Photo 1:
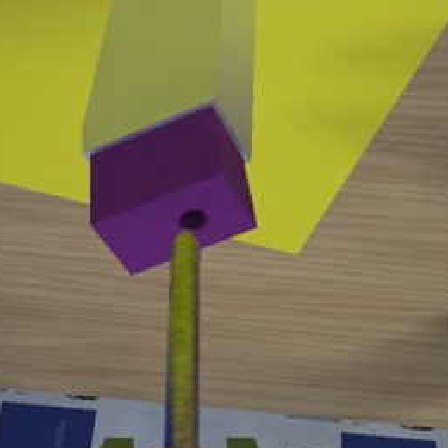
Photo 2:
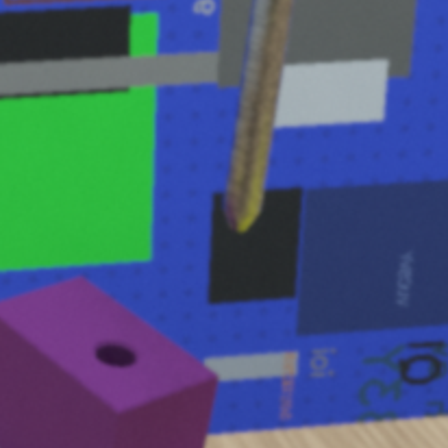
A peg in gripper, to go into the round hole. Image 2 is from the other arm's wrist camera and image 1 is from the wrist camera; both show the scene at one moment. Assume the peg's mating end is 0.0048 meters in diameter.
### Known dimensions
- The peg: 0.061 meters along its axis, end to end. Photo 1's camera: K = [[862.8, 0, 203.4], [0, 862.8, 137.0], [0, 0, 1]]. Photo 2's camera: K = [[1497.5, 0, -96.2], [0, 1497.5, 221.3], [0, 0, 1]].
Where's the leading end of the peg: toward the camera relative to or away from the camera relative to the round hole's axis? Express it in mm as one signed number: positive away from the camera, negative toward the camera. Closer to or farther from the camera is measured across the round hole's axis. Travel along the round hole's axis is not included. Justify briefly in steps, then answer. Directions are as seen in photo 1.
Photo 1: tip at (185, 234), round hole at (193, 221)
Photo 2: tip at (238, 228), round hole at (116, 353)
Let g be the gap along the axis, d the offset away from photo 1's camera, and s the offset to the right in photo 1
s ≈ -1.7 mm
In photo 1 it looks 1.9 mm out along the axis: 0.73 g + 0.69 d = 1.9
In photo 2 it looks 18.6 mm out along the axis: 0.84 g - 0.24 d - 0.49 s = 18.6
Solving: g = 16.8 mm, d = -15.1 mm
So: -15.1
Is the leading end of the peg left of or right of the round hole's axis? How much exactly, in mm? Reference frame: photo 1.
left, 1.7 mm
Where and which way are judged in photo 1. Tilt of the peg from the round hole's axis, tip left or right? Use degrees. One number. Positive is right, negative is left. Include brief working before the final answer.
Tip at (185, 234)
30 mm back along its center line: (182, 392)
If it were straight, that would be at (204, 391)
The difference has a component of 21.6 px left
At about 7.17 px/mm, that's 21.6 / 7.17 = 3.0 mm
Its back end leans asin(3.0 / 30) = 6° that way, so its tip points right
So: 6
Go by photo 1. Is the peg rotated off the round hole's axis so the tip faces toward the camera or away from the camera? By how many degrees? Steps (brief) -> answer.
Tip at (185, 234)
30 mm back along its center line: (182, 392)
If it were straight, that would be at (204, 391)
The difference has a component of 1.1 px toward the camera
At about 4.03 px/mm, that's 1.1 / 4.03 = 0.3 mm
Its back end leans asin(0.3 / 30) = 1° that way, so its tip points away from the camera
So: away, 1 deg
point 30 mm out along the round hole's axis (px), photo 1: (210, 352)
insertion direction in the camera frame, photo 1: [-0.10, -0.65, 0.75]
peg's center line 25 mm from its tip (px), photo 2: (267, 40)
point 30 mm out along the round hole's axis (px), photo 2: (150, 147)
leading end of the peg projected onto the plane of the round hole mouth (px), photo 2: (215, 337)
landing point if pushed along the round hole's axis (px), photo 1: (177, 165)
